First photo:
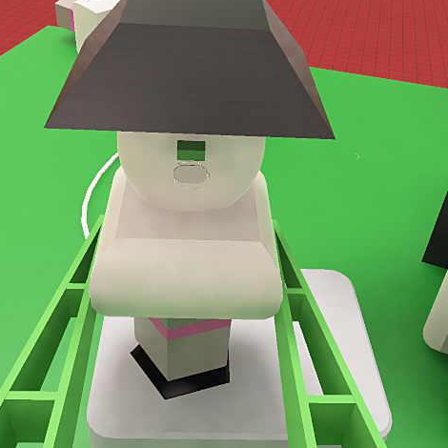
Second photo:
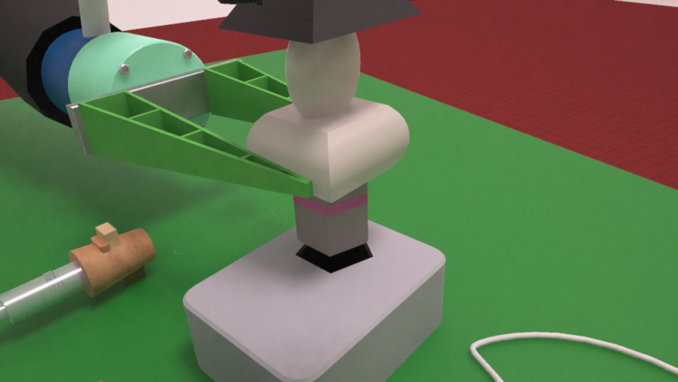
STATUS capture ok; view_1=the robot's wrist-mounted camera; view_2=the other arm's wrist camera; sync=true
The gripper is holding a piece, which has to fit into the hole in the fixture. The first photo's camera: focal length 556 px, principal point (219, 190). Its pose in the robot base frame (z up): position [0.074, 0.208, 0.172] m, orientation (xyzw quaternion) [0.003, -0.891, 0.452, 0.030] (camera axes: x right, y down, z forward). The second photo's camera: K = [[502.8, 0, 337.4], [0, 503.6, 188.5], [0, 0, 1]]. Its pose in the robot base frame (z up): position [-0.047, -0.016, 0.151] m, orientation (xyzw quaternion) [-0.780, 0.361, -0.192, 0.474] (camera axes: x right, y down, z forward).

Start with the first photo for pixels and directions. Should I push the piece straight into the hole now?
Yes. It's lined up and straight, so push it straight in.
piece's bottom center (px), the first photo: (185, 342)
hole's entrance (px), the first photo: (184, 353)
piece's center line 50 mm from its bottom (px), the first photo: (189, 209)
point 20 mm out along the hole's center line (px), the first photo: (186, 308)
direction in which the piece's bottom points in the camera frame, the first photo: [-0.06, 0.81, 0.59]
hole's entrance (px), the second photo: (335, 248)
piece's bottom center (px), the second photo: (333, 235)
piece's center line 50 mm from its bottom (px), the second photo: (327, 118)
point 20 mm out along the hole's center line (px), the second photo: (332, 205)
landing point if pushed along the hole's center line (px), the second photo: (334, 247)
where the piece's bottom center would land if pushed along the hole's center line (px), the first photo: (184, 355)
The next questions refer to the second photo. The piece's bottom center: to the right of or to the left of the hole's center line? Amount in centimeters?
0.0 cm
